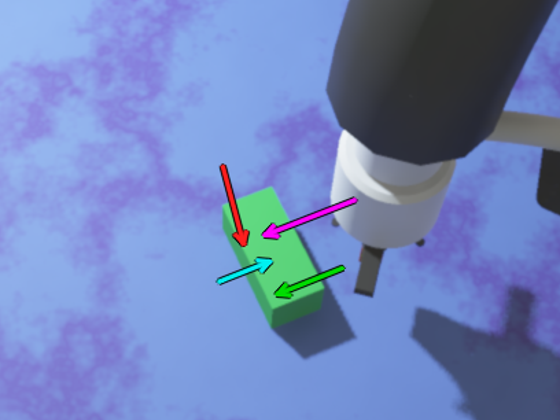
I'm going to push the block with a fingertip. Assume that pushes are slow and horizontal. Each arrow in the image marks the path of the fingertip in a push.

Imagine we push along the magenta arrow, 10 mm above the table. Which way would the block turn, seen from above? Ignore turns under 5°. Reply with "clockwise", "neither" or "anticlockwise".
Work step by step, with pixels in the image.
The push goes from [354, 200] to [265, 235].
In the image, it goes mostly left.
The center of mass is at [271, 257].
The push's line passes above the center of mass.
Pushing left, above the center of mass, turns it counterclockwise.
Answer: anticlockwise
